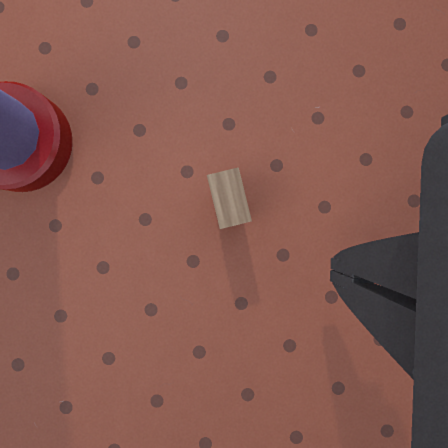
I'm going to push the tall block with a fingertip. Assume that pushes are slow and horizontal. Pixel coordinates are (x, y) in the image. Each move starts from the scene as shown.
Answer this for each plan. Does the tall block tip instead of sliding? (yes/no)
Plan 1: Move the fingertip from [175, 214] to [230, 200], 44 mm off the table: yes
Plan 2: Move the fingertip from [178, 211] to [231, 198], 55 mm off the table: yes
